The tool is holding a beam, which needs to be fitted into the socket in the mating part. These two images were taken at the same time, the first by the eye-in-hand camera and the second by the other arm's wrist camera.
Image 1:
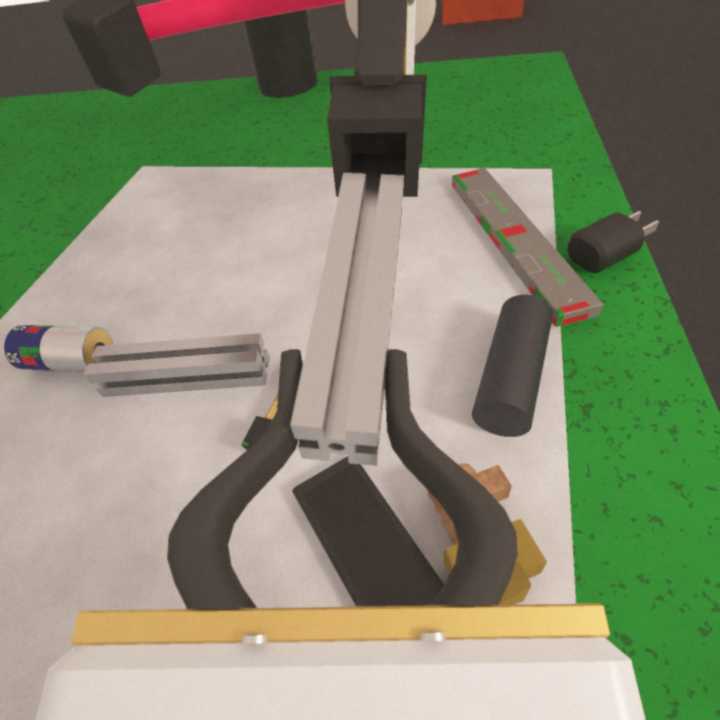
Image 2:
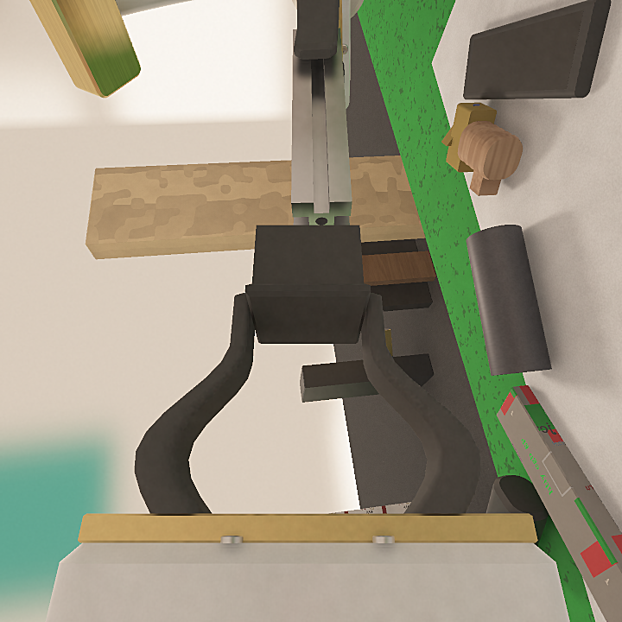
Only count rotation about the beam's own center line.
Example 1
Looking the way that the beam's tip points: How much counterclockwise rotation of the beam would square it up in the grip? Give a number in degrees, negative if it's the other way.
-3
